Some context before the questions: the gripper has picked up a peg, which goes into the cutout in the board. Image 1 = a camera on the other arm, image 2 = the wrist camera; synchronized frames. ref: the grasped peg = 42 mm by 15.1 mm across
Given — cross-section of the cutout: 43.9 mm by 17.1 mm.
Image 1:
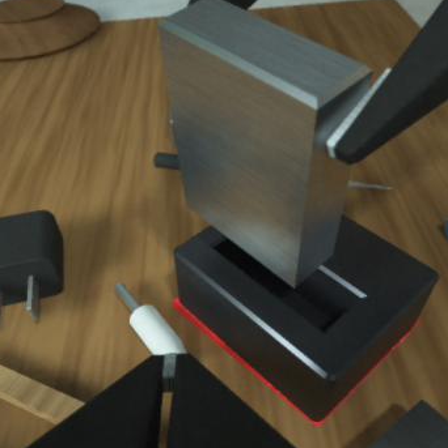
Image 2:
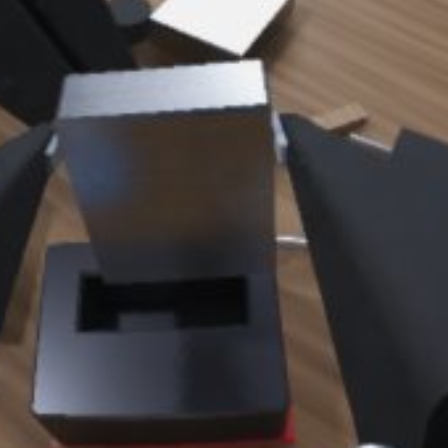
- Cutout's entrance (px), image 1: (284, 269)
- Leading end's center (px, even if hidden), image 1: (255, 231)
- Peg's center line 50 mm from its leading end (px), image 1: (257, 66)
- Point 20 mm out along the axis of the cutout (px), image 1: (291, 220)
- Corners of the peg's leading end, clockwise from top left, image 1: (191, 208), (223, 185), (326, 257), (293, 285)
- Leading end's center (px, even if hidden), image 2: (189, 257)
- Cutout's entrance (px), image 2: (163, 299)
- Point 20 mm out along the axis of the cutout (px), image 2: (154, 261)
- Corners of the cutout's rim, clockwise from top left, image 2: (82, 273), (244, 266), (249, 323), (78, 329)
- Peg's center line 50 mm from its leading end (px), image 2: (164, 109)
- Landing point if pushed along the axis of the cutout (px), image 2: (193, 282)
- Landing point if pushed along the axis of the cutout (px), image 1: (253, 263)

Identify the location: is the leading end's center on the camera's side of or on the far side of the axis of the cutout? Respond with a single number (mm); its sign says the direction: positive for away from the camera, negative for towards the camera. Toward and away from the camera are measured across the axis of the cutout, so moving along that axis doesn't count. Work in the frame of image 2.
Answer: 3.6

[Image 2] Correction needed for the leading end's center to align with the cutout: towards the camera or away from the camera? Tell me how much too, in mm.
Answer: Towards, 3.6 mm

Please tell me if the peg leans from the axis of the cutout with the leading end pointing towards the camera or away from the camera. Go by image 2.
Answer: Towards

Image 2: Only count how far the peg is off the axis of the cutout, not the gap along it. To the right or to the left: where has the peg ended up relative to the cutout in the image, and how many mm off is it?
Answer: To the right, 8.7 mm

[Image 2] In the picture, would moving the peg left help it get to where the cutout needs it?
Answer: Yes

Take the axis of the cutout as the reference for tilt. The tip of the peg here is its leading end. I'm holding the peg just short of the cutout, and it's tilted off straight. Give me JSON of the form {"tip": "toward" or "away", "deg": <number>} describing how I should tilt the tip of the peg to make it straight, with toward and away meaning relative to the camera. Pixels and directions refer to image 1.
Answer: {"tip": "toward", "deg": 5}
